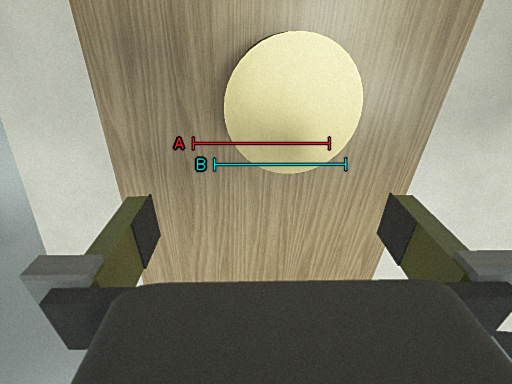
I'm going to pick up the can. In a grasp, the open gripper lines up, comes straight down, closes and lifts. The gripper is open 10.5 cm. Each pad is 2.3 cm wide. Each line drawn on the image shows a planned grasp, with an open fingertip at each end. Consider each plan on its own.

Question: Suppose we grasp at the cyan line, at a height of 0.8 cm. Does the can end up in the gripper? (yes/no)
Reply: no

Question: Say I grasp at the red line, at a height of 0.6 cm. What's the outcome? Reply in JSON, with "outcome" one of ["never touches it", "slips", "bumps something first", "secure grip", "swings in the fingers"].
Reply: {"outcome": "bumps something first"}
